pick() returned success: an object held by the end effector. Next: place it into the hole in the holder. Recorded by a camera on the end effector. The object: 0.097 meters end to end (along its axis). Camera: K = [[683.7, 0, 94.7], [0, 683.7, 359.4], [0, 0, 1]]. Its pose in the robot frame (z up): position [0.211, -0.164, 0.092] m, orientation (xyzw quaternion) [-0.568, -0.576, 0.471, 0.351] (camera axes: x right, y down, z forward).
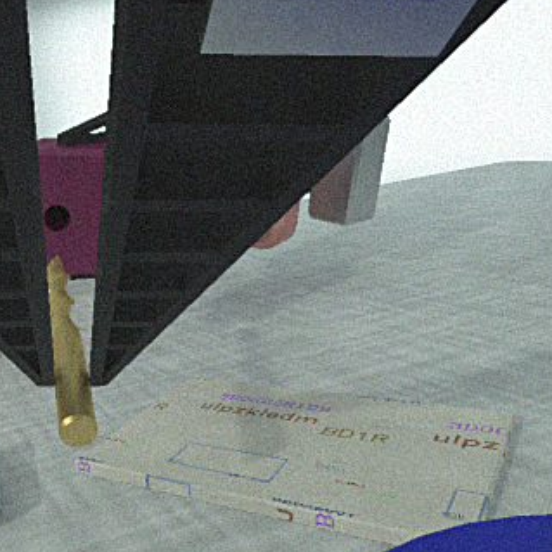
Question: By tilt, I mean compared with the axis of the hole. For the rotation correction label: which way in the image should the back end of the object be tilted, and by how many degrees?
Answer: Left, 3°
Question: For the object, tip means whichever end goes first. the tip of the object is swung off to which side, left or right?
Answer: left
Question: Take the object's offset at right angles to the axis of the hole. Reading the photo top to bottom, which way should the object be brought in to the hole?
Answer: Toward the top
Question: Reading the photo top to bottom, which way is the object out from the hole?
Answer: Toward the bottom
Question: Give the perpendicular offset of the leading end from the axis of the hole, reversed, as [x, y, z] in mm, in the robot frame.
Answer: [1.1, 1.7, 12.1]
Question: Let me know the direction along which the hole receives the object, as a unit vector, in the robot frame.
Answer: [-0.99, -0.13, 0.11]
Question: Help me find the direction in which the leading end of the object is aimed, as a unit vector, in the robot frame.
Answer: [-0.97, -0.18, 0.17]
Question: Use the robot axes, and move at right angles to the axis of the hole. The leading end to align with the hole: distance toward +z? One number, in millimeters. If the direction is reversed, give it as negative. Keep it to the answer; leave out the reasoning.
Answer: 12.1
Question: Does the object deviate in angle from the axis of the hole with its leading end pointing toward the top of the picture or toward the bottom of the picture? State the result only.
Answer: Up
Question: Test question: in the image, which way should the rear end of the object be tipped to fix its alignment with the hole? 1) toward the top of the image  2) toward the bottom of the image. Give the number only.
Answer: 1
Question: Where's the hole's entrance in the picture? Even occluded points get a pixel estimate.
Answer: (57, 218)
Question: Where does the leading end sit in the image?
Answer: (57, 267)
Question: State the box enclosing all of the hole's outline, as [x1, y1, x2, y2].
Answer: [43, 204, 70, 231]
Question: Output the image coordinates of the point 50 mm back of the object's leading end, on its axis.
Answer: (65, 332)
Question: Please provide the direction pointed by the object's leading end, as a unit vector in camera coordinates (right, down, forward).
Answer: [-0.09, -0.46, 0.89]
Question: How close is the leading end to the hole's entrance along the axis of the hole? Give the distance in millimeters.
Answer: Unclear from nearly end-on: probably 11 to 36 mm. A look from the side would help.
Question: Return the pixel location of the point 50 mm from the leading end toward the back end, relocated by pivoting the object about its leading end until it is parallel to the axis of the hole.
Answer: (53, 324)
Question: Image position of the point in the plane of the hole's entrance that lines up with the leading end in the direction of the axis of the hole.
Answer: (58, 254)
